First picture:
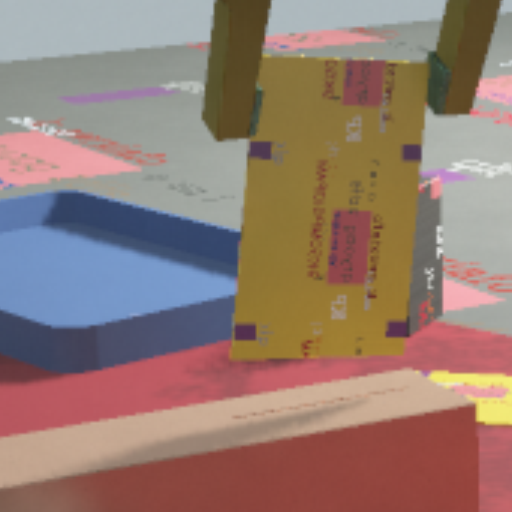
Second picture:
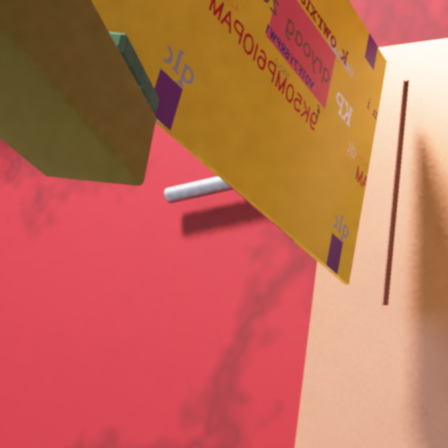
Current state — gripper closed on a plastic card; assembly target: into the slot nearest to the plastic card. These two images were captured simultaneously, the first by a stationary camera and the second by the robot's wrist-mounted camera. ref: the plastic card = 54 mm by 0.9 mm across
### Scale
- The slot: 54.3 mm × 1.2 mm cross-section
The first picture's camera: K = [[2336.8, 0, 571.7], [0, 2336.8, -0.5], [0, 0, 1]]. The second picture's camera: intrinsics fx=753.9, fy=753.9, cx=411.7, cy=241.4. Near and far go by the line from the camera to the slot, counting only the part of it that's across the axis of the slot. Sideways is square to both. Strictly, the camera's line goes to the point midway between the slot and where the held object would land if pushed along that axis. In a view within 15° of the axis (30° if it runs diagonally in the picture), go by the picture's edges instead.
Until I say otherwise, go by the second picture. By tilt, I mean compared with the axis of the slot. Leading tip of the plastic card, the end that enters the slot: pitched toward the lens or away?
Toward the lens
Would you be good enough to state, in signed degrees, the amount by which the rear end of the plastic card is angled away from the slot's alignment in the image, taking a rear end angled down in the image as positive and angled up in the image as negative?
-5°
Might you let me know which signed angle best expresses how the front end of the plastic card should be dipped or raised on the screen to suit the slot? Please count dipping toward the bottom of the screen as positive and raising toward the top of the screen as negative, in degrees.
-5°
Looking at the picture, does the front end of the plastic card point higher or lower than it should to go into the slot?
lower
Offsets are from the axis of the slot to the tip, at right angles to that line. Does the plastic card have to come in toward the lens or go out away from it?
in
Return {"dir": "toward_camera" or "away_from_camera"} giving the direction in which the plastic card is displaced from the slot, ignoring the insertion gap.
{"dir": "away_from_camera"}
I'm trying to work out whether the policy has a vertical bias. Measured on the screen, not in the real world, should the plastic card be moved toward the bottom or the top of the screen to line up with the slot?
Top
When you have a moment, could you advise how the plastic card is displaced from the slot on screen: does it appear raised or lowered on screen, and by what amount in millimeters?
Lowered, 0.8 mm
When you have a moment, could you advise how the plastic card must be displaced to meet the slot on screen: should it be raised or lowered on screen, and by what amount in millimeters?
Raised, 0.8 mm
